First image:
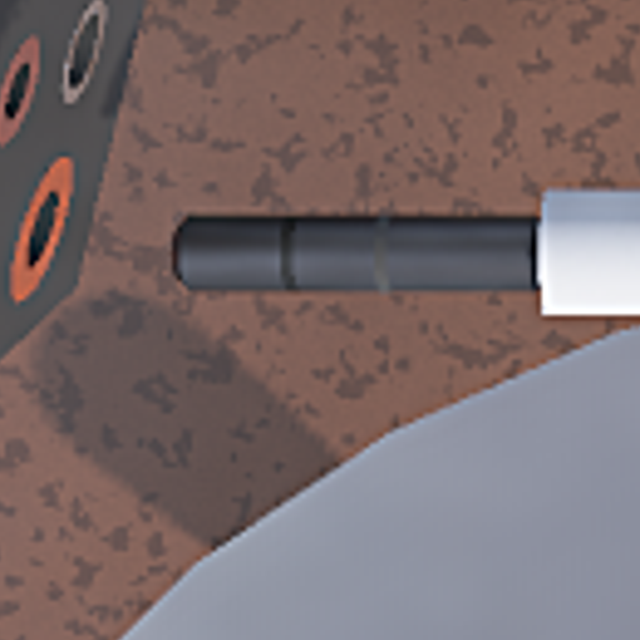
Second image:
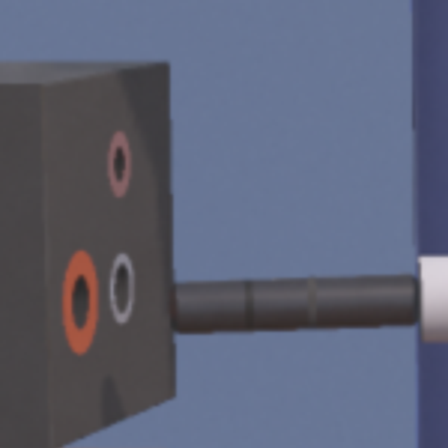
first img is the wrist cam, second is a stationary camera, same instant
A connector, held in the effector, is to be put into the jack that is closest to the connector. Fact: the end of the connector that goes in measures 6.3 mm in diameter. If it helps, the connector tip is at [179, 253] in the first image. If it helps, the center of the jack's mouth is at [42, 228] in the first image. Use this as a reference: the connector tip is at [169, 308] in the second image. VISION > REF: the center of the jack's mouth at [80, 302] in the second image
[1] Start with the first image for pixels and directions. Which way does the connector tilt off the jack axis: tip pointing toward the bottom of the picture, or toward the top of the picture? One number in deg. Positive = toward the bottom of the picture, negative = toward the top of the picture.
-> 16
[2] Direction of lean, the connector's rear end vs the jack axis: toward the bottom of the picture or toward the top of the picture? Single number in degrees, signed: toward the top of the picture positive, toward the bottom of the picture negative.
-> 16
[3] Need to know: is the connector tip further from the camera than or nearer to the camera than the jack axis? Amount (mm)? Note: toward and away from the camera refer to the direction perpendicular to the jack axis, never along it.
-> 0 mm
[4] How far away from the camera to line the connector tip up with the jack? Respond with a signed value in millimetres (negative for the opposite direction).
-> 0
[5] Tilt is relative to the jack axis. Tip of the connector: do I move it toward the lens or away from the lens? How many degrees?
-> Toward the lens, 7°
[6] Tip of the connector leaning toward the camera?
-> No
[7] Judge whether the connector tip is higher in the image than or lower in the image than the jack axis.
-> Higher
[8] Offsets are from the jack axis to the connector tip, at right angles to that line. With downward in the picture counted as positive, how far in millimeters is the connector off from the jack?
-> -1 mm
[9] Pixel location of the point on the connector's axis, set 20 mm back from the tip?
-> [424, 253]
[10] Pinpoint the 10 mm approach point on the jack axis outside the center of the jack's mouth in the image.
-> [163, 264]
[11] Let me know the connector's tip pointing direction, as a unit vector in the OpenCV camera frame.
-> [-1.00, 0.00, 0.00]
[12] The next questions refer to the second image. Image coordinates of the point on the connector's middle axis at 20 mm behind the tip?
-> [336, 302]
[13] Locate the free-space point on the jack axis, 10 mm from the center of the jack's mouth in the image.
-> [159, 303]
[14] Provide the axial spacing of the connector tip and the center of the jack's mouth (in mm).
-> 11 mm
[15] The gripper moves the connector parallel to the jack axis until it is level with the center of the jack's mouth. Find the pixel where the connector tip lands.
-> [83, 307]
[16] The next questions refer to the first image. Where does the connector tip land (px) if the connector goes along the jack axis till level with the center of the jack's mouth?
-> [48, 214]
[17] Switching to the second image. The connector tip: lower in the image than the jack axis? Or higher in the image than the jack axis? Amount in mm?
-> Lower, 1 mm
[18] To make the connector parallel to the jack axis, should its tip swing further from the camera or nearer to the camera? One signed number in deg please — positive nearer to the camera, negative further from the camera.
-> -18
